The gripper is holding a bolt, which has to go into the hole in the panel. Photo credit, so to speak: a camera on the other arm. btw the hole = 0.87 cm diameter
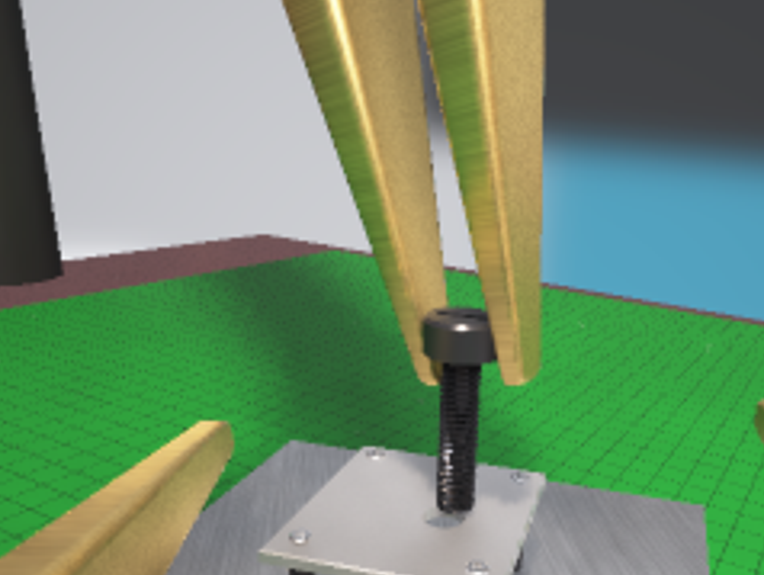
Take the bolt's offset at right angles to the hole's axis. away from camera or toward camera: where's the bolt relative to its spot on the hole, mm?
away from camera, 2.6 mm
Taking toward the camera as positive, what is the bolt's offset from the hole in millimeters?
-2.6 mm
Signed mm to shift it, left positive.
2.2 mm
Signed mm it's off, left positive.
-2.2 mm
